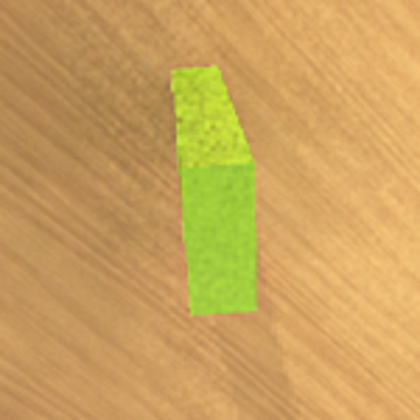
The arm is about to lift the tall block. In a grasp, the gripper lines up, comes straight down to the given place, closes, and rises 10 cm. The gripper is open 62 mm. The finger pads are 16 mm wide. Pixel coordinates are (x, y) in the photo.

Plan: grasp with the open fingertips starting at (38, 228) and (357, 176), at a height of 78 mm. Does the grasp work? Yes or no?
Yes
